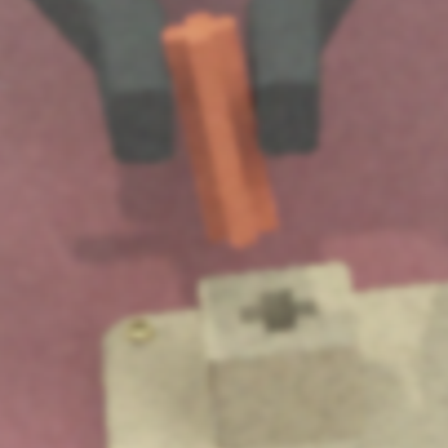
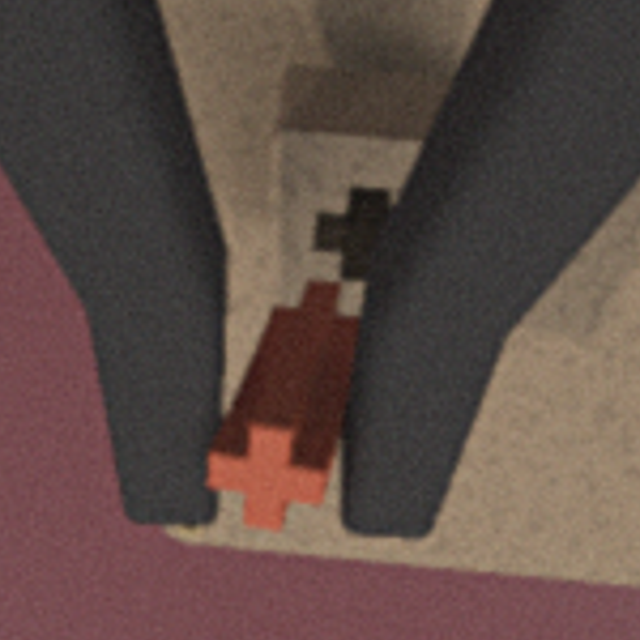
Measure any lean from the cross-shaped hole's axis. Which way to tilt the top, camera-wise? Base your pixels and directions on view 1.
Toward the camera.

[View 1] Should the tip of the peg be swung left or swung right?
It should be swung left.

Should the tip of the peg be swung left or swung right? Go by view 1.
It should be swung left.

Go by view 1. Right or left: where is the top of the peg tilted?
left

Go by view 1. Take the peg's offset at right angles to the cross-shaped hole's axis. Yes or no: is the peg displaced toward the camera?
Yes

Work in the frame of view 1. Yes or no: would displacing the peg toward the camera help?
No

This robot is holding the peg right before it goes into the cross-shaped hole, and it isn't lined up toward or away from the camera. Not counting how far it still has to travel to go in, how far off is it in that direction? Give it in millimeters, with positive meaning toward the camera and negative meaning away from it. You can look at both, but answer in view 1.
+2.0 mm

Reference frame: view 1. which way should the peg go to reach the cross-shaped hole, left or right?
right
